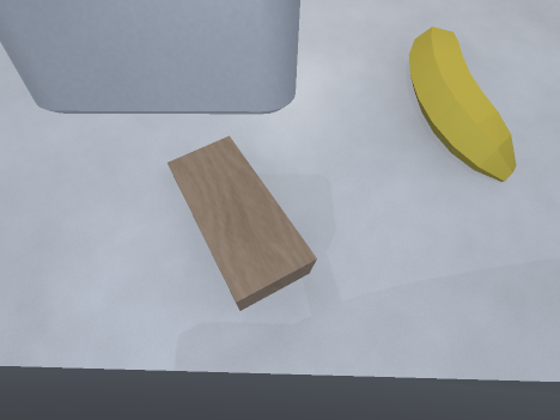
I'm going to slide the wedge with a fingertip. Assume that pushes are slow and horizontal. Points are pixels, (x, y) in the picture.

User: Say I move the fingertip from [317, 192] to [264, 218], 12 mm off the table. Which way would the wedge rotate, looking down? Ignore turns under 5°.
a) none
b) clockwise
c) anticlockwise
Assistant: a
